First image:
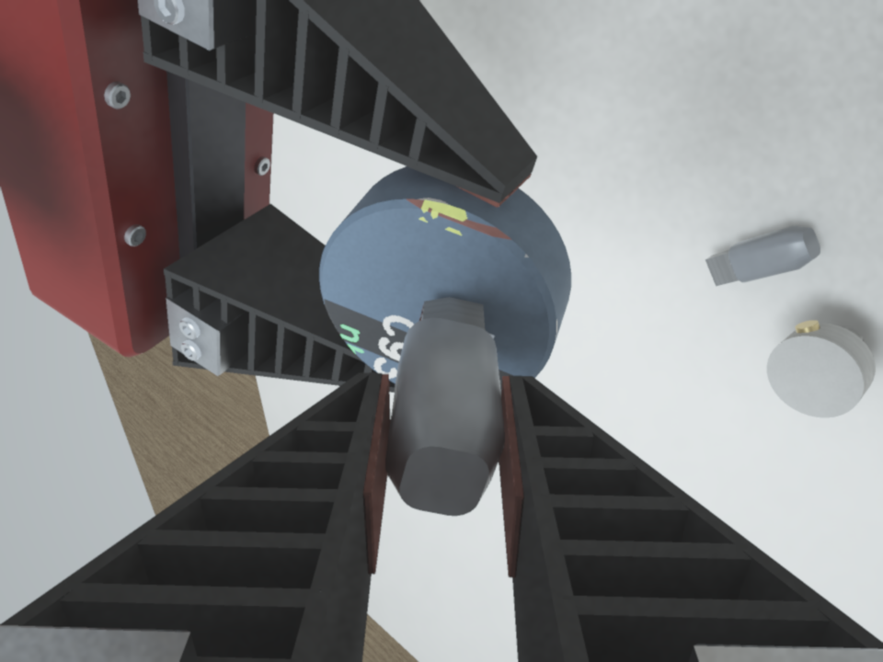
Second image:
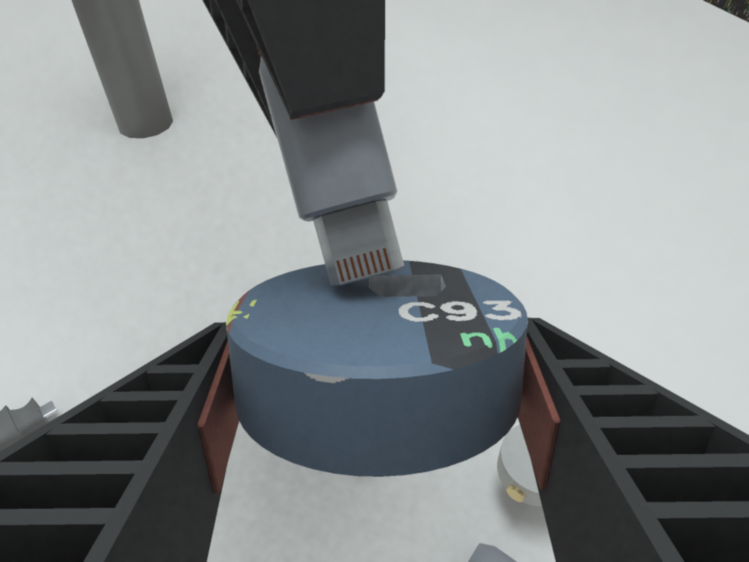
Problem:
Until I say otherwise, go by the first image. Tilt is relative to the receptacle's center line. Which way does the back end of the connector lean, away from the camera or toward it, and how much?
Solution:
Toward the camera, 16 degrees.
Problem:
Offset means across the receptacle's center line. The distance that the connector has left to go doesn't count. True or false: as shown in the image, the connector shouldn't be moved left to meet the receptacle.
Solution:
True
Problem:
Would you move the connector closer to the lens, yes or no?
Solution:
No
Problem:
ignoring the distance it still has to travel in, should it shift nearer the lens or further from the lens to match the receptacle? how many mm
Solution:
further from the lens, 6.4 mm
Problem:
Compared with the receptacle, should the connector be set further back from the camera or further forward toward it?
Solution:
Further back
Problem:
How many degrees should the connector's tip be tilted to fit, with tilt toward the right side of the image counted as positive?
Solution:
13°
